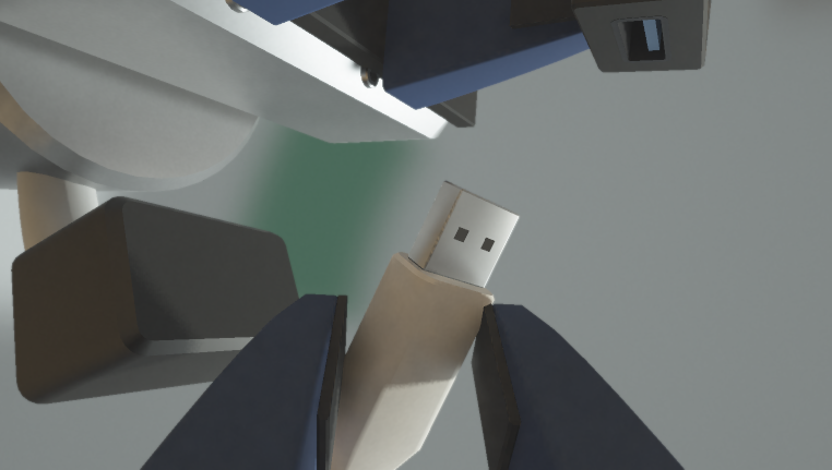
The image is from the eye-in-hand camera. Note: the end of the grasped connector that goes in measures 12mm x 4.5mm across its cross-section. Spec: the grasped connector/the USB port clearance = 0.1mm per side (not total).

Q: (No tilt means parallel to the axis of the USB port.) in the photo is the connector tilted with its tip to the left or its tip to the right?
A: right
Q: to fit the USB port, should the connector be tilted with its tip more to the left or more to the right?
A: left
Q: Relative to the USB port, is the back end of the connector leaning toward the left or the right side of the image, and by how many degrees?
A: Toward the left side, 19.2 degrees
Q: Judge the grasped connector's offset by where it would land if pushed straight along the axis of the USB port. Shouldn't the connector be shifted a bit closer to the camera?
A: Yes
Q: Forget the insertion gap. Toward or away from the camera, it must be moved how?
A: Toward the camera
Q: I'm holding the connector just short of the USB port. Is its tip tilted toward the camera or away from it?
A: Toward the camera.
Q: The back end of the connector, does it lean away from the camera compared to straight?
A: Yes
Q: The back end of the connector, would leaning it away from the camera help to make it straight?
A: No
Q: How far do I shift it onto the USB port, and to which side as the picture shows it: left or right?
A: 18.1 mm to the right
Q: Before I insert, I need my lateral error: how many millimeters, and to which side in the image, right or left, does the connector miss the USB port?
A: 18.1 mm, left
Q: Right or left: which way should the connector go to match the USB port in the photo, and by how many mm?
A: Right, 18.1 mm
